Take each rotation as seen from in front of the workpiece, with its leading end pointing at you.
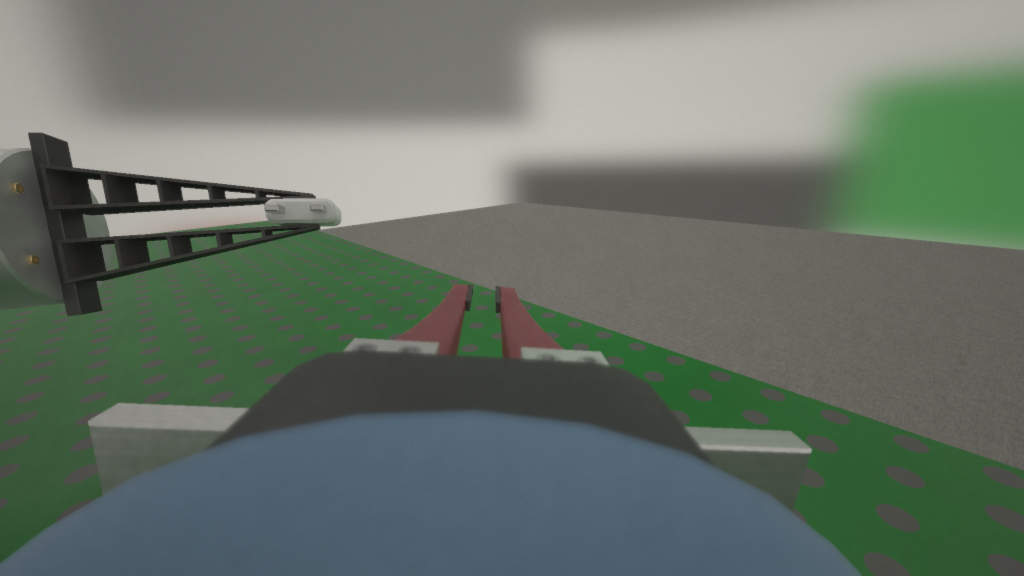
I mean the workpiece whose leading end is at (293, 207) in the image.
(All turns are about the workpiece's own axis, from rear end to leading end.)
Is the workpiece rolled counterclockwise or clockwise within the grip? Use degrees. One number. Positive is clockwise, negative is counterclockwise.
3
